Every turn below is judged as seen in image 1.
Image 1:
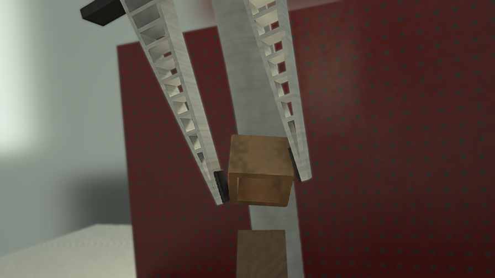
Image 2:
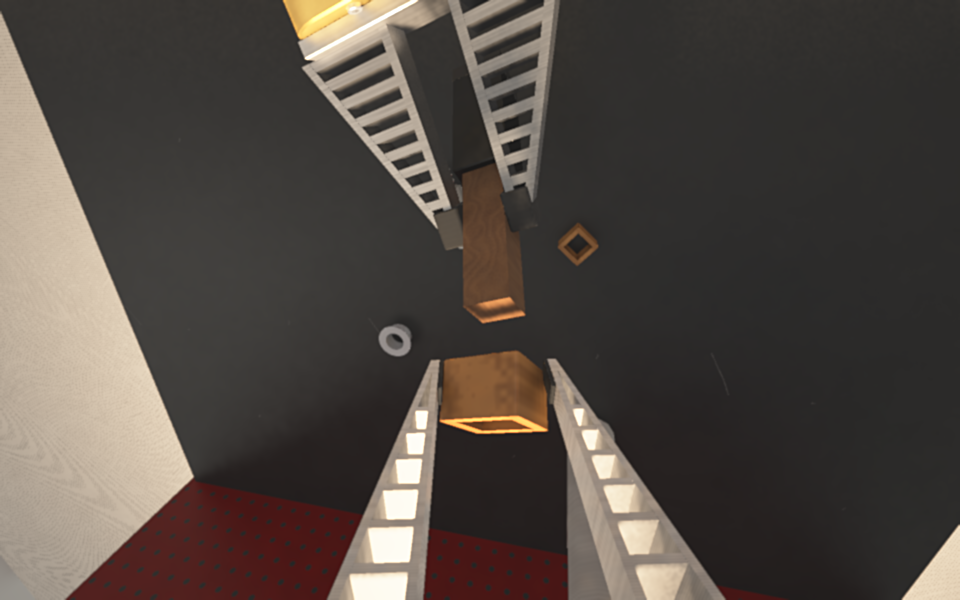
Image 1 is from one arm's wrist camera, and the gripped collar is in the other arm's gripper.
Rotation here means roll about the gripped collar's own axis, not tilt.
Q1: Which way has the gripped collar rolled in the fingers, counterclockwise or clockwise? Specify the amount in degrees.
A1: Clockwise, 29.1 deg

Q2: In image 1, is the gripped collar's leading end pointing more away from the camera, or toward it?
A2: Toward
